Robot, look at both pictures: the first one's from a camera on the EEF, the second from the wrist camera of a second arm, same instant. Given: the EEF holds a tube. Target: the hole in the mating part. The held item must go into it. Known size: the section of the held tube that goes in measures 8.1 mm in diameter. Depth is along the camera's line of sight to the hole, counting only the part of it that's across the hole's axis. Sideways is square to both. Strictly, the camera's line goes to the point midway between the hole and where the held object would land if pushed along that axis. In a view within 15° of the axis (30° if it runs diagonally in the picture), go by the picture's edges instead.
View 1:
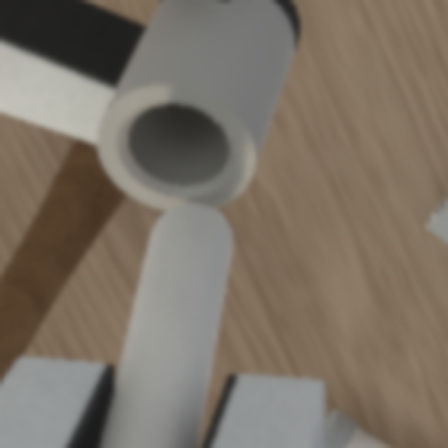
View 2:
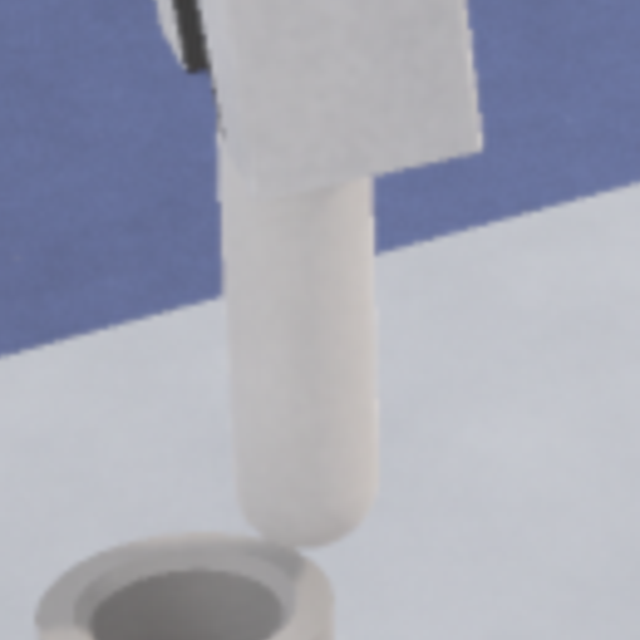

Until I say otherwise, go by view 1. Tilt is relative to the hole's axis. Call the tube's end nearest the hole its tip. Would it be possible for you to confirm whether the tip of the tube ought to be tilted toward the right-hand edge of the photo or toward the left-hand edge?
It ought to be tilted toward the right-hand edge.
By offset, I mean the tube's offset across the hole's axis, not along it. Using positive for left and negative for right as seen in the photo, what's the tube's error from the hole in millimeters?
-4.3 mm
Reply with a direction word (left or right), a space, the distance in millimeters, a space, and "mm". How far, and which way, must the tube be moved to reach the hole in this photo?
left 4.3 mm
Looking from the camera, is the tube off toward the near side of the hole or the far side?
Far side
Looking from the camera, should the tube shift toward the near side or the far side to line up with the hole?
Near side
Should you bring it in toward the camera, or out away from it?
In toward the camera
